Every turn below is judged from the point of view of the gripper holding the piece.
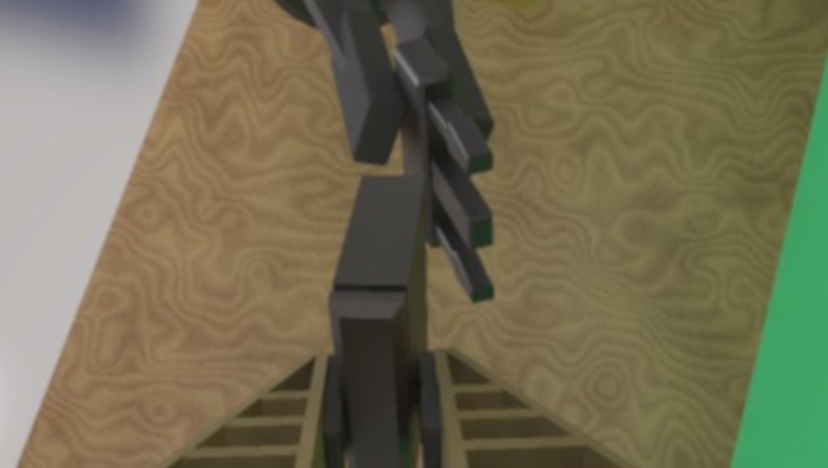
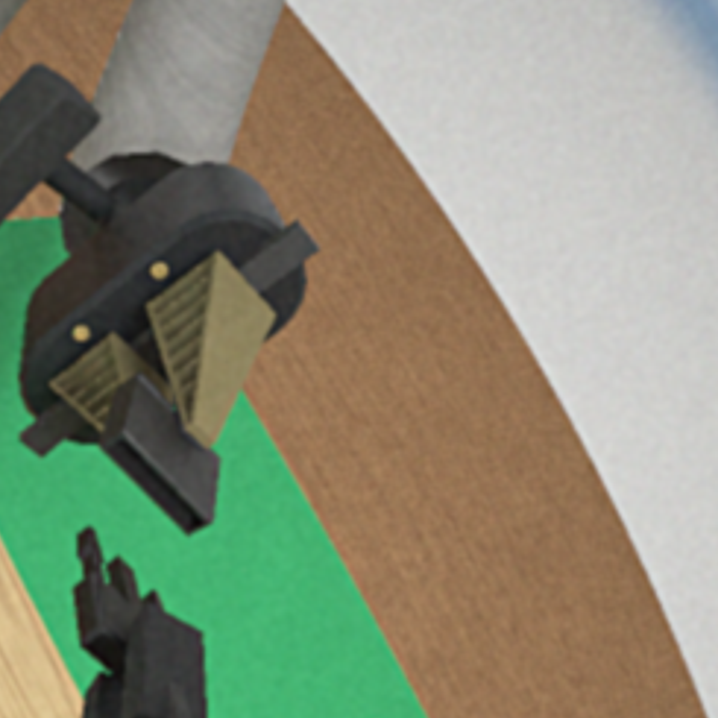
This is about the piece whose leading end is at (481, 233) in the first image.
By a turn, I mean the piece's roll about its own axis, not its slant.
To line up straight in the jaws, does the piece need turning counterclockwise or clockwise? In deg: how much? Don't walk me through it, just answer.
21 degrees counterclockwise
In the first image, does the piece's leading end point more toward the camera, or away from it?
toward
